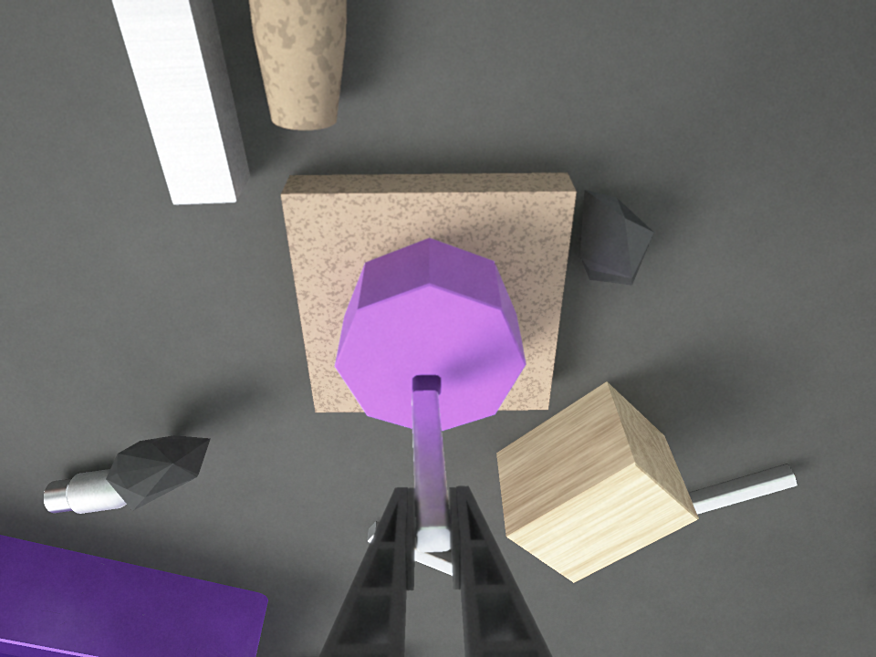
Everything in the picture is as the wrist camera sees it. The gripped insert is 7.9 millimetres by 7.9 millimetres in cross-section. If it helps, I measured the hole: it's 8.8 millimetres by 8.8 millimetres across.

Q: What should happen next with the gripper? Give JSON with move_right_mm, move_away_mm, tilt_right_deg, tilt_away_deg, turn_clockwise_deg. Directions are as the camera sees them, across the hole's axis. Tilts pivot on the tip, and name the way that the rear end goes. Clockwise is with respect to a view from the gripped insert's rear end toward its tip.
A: {"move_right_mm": 0.6, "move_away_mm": 0.7, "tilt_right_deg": -2, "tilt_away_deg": 6, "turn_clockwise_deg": 0}
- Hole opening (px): (426, 386)
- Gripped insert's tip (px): (424, 400)
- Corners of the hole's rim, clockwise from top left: (412, 375), (441, 374), (441, 396), (412, 397)
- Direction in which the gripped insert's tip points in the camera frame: [-0.06, -0.50, 0.87]
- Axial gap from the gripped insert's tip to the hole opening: 7.5 mm
